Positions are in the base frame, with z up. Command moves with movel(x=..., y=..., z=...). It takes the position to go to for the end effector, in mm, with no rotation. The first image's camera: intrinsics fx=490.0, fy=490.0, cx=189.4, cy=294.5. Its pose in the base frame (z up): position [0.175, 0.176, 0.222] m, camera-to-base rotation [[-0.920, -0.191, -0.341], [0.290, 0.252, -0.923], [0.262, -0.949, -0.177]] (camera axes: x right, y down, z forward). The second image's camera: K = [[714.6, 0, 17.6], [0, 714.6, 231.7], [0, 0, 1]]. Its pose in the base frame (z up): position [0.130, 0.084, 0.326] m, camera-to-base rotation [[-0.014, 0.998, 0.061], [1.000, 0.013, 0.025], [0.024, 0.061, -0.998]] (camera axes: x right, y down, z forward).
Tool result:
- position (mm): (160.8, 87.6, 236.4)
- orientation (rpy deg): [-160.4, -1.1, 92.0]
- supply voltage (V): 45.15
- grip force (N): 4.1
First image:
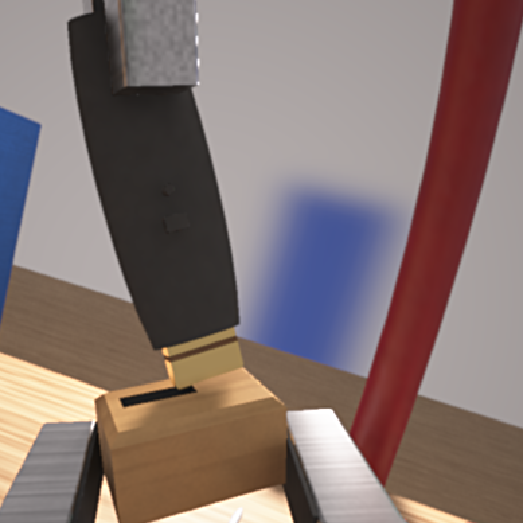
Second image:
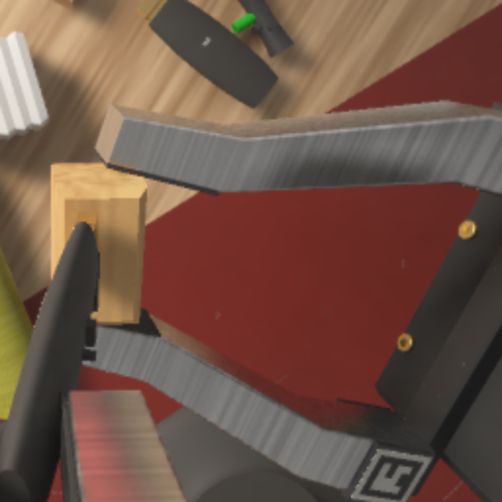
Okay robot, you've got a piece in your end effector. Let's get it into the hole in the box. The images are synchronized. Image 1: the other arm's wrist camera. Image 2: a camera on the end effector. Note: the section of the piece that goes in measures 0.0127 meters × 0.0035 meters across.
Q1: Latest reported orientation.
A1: [-160.4, -1.1, 92.0]
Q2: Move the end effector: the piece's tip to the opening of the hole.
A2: movel(x=169.2, y=88.5, z=232.1)
